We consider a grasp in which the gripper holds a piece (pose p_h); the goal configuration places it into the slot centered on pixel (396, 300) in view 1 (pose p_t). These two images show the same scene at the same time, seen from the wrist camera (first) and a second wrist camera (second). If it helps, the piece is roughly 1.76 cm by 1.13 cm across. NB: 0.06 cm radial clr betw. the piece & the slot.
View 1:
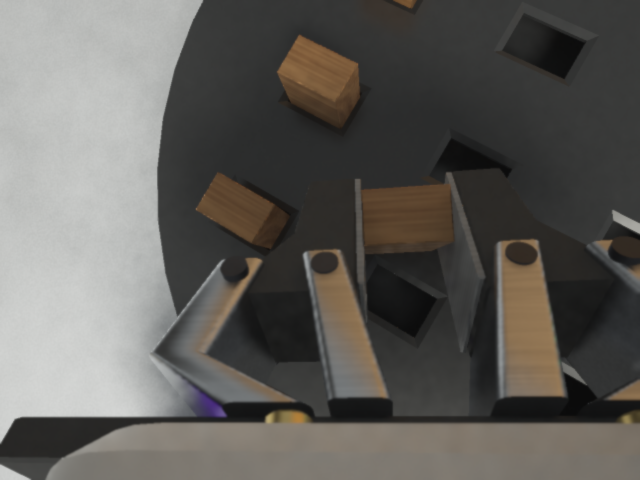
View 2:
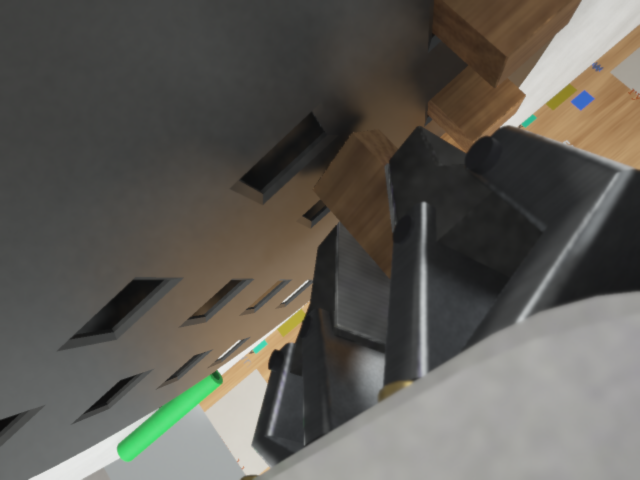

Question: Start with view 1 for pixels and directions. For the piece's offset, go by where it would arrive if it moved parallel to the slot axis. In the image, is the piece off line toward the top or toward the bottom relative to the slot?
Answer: Toward the top
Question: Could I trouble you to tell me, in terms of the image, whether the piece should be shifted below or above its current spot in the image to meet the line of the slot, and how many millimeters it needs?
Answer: Below, 18.8 mm
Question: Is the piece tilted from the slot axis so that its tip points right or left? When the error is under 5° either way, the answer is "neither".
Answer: neither
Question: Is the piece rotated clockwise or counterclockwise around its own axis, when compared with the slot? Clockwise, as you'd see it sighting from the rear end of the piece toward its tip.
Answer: Counterclockwise
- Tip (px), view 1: (396, 232)
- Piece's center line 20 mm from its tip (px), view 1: (402, 222)
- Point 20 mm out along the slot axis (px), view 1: (401, 306)
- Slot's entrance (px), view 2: (288, 159)
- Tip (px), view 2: (344, 159)
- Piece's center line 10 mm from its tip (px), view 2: (372, 189)
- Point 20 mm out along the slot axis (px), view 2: (352, 233)
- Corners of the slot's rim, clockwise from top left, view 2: (241, 184), (315, 114), (330, 138), (265, 197)
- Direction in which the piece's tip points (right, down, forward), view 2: [-0.63, -0.75, 0.23]
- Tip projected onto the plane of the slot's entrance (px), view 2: (339, 153)
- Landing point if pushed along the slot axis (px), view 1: (395, 232)
